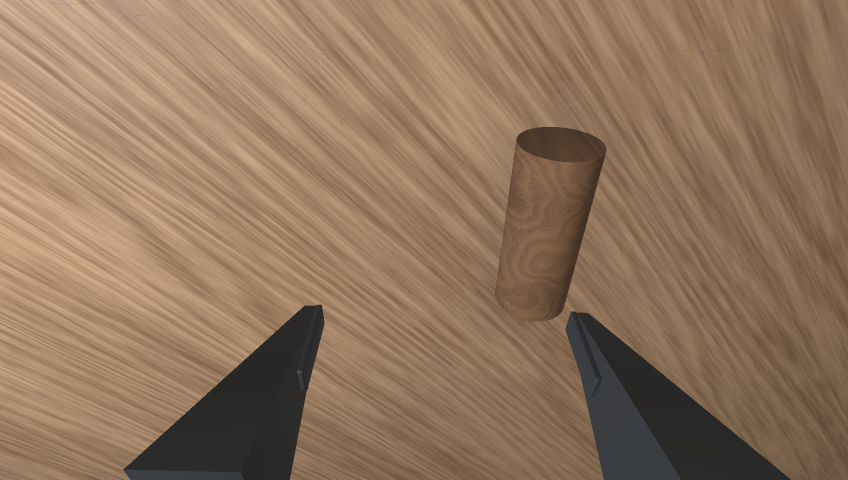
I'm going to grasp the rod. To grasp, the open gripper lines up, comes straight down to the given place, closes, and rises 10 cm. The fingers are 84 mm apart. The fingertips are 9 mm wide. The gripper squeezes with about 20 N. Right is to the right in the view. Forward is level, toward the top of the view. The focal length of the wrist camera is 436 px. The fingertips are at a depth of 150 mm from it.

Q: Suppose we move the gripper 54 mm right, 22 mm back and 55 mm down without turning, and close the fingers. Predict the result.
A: The fingers miss it, and close on air.

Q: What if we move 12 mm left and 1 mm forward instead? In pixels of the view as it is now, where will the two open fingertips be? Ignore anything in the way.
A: (288, 312) and (533, 318)

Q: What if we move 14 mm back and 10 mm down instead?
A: (333, 321) and (554, 326)
